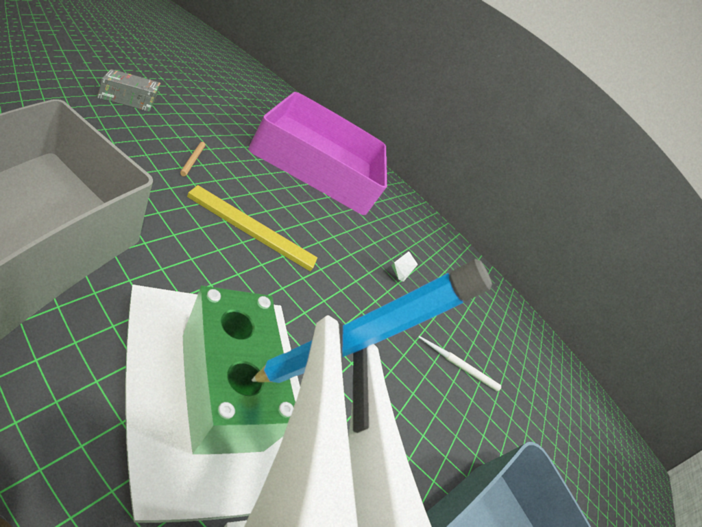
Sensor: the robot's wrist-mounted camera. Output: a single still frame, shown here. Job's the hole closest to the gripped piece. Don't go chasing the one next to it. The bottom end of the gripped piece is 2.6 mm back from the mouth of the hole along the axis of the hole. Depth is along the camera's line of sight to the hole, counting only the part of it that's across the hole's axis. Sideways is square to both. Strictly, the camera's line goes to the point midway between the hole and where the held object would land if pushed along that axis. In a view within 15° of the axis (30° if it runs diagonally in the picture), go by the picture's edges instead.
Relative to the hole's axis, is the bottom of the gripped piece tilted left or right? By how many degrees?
left, 20°
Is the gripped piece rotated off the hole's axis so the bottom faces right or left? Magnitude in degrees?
left, 20°
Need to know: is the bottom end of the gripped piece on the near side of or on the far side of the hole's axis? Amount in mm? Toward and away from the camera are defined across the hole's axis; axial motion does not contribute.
0 mm
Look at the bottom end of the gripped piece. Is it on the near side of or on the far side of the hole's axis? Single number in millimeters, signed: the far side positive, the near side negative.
0
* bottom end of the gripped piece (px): (252, 380)
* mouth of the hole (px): (245, 378)
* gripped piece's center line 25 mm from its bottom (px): (298, 361)
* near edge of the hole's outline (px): (236, 390)
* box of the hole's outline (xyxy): [228, 362, 262, 394]
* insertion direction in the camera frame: [-0.52, 0.66, 0.54]
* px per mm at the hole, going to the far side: 2.1
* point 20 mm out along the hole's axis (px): (263, 353)
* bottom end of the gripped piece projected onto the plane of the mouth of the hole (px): (250, 383)
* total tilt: 21°
